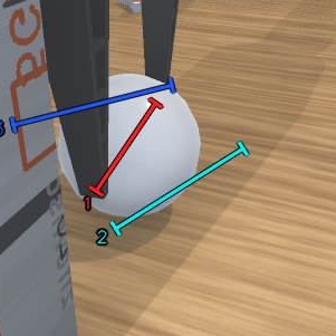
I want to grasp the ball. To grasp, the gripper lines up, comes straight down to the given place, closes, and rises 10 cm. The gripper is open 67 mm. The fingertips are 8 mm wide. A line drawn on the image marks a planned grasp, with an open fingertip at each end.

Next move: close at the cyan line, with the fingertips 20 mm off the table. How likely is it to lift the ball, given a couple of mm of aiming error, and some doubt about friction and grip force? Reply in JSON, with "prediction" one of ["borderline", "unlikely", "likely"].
{"prediction": "unlikely"}
